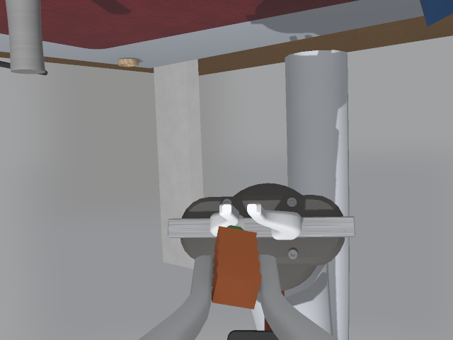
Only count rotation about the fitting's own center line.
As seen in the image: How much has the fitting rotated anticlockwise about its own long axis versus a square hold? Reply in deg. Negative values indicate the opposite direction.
-12
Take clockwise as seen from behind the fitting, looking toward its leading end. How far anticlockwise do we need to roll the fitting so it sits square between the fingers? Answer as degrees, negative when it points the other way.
12
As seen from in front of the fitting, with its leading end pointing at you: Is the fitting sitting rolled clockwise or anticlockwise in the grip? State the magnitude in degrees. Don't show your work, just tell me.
Anticlockwise, 12°
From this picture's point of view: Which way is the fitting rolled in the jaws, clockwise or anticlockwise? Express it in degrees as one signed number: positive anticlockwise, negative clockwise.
-12
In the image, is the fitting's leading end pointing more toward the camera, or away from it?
Away
